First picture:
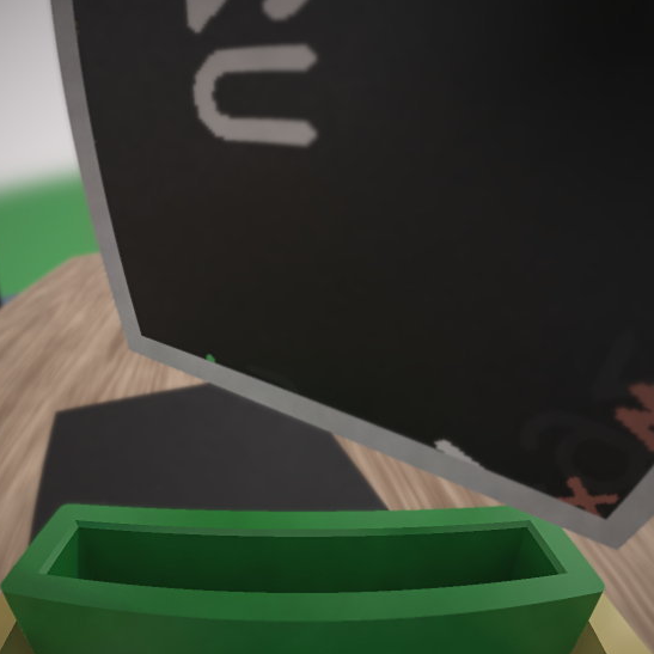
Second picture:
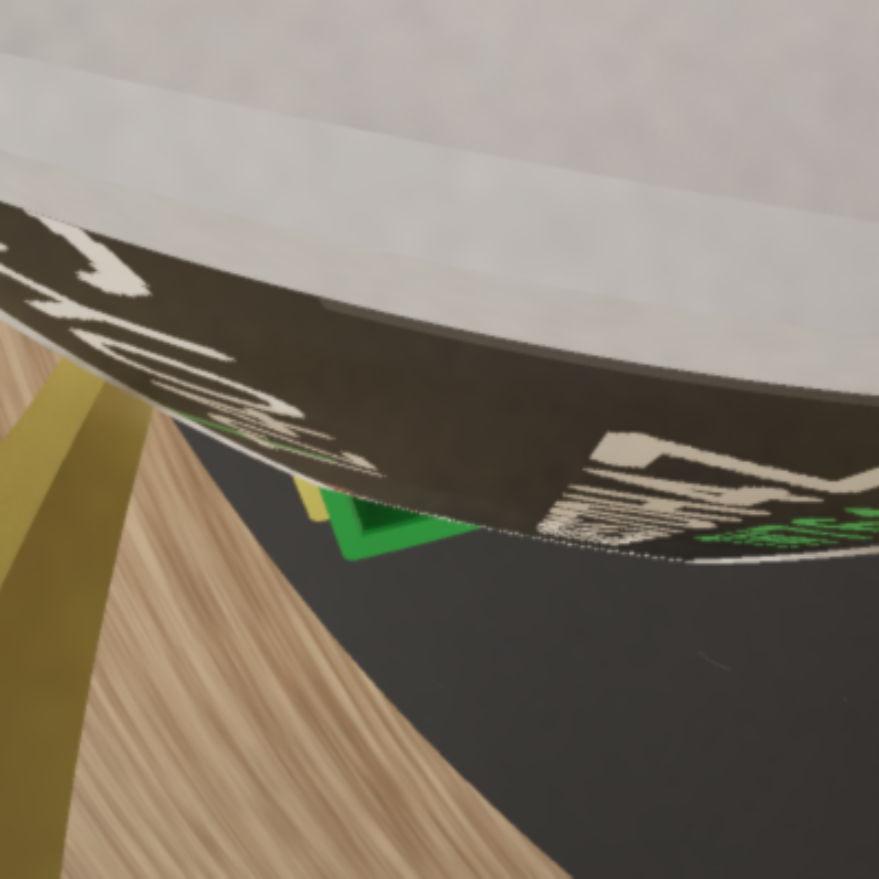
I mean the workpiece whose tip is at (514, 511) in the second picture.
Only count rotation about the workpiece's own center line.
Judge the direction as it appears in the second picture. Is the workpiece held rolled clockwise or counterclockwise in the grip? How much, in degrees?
Clockwise, 10°
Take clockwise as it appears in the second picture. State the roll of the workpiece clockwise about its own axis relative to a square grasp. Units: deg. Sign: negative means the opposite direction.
10
